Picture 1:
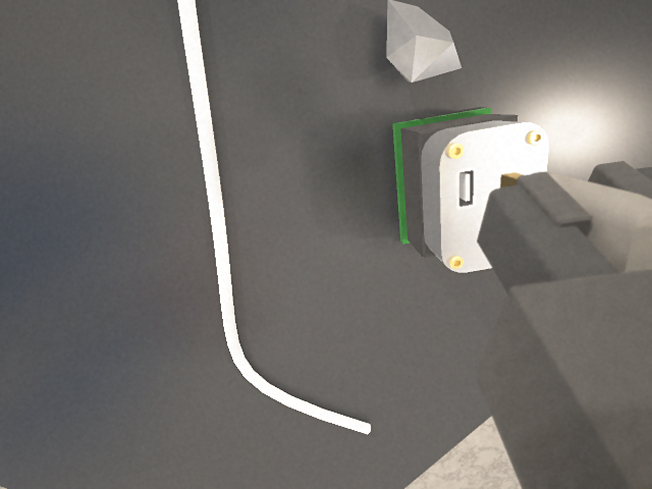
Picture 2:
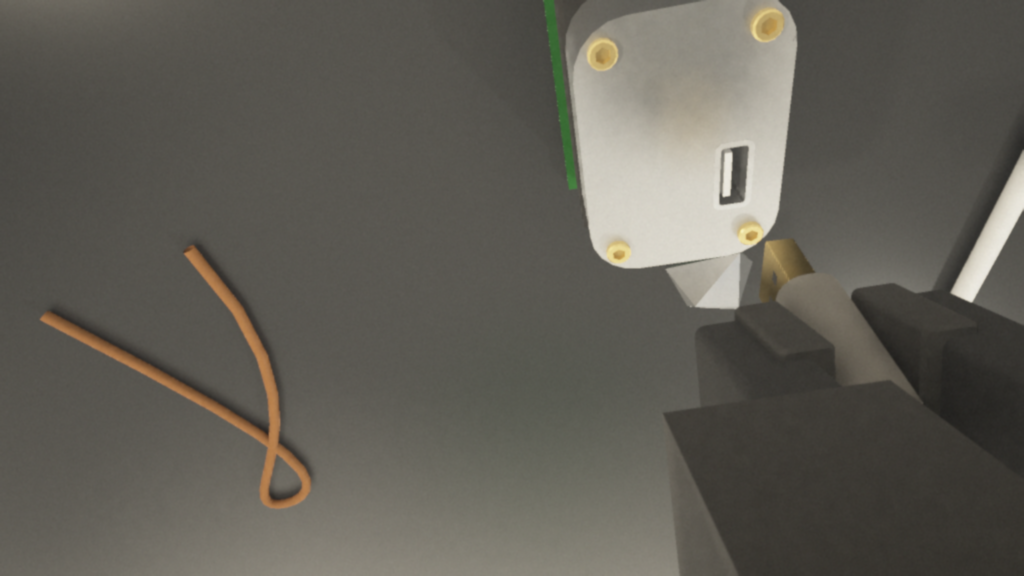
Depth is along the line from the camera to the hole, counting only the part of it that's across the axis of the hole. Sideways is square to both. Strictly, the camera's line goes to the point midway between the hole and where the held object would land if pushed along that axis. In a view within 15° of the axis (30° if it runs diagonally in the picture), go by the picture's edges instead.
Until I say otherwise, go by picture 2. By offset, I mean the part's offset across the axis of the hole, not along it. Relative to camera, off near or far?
Far

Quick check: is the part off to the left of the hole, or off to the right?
It's off to the left.

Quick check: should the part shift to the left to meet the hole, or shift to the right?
It should shift to the right.
